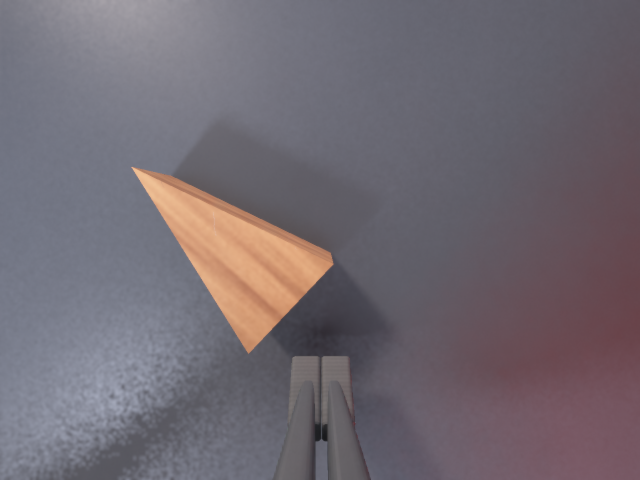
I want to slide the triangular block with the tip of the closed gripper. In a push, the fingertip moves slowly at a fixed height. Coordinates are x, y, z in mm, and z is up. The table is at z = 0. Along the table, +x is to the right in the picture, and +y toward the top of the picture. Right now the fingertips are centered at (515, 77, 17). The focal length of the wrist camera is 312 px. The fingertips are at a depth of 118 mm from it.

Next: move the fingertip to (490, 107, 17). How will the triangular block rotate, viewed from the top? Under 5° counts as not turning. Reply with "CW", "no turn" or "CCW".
CW
